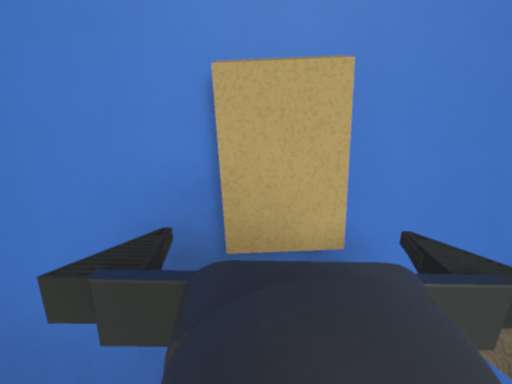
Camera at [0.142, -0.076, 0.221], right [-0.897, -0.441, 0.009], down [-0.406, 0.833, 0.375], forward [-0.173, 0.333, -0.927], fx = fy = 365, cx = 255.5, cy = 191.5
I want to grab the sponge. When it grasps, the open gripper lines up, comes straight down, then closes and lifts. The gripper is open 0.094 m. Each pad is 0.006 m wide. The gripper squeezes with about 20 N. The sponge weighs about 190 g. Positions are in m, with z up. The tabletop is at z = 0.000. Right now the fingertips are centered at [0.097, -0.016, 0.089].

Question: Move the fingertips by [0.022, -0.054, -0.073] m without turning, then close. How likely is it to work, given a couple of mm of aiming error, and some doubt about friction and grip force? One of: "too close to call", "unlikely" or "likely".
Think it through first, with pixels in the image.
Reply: Open fingertips: [198, 73] and [372, 77]
Their height above the table: 0.015 m
Way in: clear.
The fingers overlap it by 0.015 m from their tips.
Width at the pads: 0.070 m
Once gripped, the pads press on it head-on.
Weight: about 190 g
Center of mass: [282, 157], 0.046 m horizontally from the middle of where it's gripped
The pads can hold that.
Answer: likely
